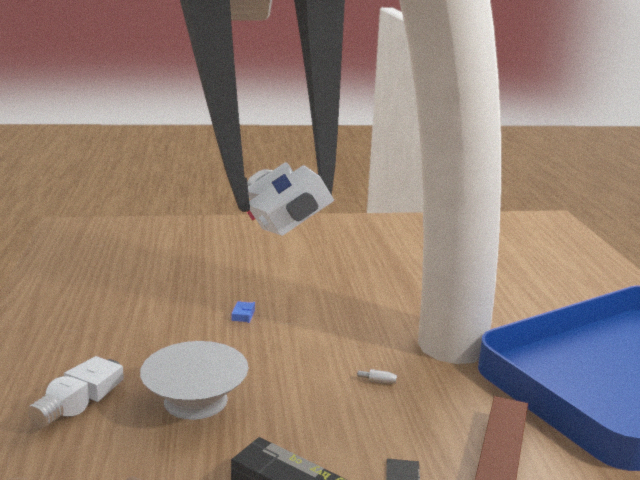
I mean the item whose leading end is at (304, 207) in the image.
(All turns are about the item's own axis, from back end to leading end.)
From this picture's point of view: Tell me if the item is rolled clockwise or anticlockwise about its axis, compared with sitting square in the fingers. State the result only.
anticlockwise
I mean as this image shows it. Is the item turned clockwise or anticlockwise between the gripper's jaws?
anticlockwise
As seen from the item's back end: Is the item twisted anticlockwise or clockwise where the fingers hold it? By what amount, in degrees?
30 degrees clockwise
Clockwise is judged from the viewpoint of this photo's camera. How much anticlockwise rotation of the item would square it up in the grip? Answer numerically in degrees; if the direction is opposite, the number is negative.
-30
